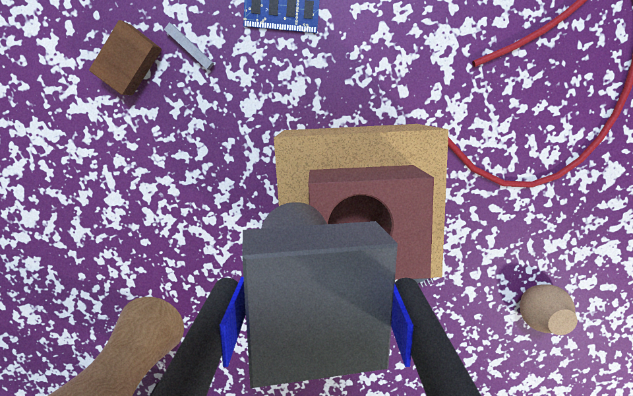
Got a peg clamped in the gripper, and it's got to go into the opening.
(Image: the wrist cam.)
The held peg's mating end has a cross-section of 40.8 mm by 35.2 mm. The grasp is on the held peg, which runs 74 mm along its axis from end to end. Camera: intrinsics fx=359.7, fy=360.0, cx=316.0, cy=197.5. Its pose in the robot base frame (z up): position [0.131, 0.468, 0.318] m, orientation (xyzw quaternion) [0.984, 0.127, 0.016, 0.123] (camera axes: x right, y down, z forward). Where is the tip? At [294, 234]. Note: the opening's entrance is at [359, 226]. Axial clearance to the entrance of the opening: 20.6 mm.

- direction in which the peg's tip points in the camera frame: [-0.19, -0.28, 0.94]
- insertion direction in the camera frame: [0.00, -0.25, 0.97]
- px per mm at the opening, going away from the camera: 1.6
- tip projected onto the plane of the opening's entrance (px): [296, 222]

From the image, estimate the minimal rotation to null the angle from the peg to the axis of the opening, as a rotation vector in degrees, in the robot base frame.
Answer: [0, -11, 0]

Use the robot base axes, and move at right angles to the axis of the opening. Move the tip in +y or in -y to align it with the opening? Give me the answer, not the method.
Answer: +y

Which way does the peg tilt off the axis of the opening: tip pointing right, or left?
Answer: left

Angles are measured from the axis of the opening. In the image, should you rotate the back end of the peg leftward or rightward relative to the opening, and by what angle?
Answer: Leftward, 10.4°

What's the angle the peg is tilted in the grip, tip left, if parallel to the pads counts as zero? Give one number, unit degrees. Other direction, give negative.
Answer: 10.7

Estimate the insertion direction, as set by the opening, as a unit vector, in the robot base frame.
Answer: [0.00, 0.00, -1.00]

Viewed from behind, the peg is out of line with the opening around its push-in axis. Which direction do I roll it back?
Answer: Counterclockwise

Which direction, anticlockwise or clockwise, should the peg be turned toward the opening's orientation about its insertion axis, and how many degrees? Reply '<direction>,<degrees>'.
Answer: anticlockwise,2.7

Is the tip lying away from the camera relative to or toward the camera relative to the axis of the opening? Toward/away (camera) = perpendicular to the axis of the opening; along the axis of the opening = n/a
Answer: toward

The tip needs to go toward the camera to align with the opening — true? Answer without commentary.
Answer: no

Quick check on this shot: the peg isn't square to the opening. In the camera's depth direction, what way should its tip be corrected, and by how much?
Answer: Away from the camera, 3.5°

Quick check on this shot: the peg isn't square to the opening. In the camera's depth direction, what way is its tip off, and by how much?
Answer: Toward the camera, 3.5°
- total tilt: 10.9°
